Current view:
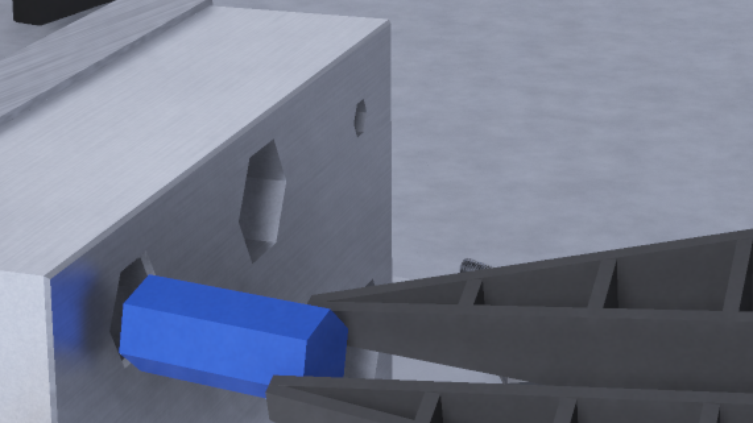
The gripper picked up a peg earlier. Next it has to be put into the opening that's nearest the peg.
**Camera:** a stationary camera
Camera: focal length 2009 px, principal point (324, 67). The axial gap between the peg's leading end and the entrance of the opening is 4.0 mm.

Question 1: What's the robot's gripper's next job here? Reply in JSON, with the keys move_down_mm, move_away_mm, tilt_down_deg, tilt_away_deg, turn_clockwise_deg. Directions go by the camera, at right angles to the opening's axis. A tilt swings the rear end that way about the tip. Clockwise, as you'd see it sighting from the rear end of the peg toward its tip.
{"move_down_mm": -1.7, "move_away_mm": 5.2, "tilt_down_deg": -3, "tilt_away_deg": 8, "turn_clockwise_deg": 17}
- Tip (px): (144, 322)
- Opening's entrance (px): (135, 309)
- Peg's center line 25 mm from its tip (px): (302, 354)
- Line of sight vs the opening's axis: 66°
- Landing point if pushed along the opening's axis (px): (118, 319)
